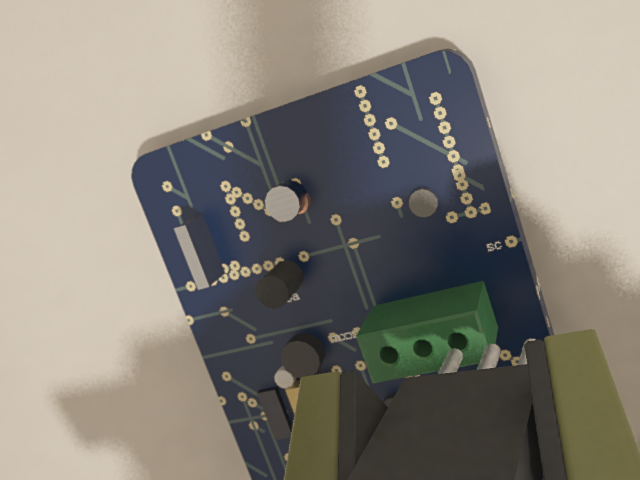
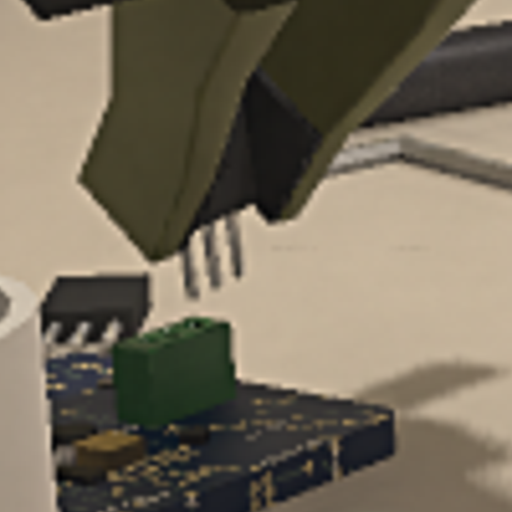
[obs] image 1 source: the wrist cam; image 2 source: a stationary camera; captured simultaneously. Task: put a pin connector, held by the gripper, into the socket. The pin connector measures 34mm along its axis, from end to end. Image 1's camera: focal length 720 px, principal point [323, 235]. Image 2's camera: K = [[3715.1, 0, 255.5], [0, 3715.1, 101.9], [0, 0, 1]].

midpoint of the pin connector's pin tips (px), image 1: [492, 350]
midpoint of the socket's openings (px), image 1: [422, 349]
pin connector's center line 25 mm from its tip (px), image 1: [451, 462]
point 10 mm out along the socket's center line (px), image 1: [409, 383]
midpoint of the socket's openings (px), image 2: [171, 332]
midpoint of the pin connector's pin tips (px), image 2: [217, 286]
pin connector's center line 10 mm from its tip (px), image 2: [207, 224]
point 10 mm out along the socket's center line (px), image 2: [165, 267]
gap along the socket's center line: 4.5 mm
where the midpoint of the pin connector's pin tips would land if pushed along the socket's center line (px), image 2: [219, 315]
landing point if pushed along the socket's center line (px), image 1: [495, 336]
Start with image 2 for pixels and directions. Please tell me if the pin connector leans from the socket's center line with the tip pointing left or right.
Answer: right
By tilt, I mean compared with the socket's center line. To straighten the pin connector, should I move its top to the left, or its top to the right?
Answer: Top to the right
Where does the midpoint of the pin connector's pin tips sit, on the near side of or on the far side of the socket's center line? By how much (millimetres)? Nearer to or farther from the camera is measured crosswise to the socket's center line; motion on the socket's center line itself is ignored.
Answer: far side, 7.2 mm
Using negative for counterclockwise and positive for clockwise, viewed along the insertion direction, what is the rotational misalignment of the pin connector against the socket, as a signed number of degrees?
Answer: +2°
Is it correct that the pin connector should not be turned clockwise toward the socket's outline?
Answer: Yes
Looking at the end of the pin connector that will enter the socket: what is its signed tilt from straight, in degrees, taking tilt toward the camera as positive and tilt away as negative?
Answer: -4°
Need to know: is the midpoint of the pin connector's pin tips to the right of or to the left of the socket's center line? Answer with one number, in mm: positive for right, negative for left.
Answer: 7.4
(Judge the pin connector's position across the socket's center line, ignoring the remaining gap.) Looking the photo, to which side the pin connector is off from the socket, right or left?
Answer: Right
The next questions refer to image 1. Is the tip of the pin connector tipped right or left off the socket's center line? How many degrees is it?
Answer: right, 5°
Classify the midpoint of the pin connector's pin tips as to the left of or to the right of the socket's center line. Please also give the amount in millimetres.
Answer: right, 9.1 mm
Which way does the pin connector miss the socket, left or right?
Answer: right
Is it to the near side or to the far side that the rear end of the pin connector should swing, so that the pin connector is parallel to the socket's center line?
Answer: near side
